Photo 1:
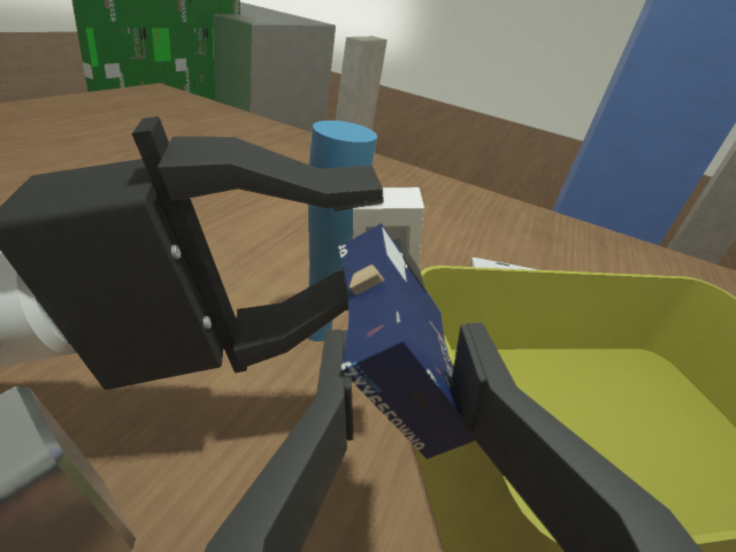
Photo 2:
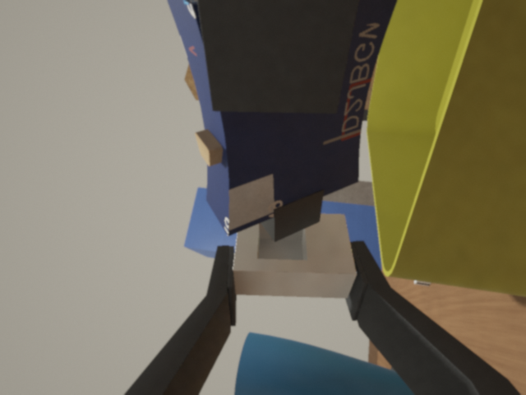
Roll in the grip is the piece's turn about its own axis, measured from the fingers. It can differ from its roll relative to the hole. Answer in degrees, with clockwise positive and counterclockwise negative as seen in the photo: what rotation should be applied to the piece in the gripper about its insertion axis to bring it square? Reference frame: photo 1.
+31°
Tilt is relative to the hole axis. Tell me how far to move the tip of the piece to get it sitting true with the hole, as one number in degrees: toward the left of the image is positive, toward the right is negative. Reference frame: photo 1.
-2°
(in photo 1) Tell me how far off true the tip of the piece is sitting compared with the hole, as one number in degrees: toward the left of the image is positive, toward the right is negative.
2°
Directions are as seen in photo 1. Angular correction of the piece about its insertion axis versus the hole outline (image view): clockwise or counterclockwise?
clockwise
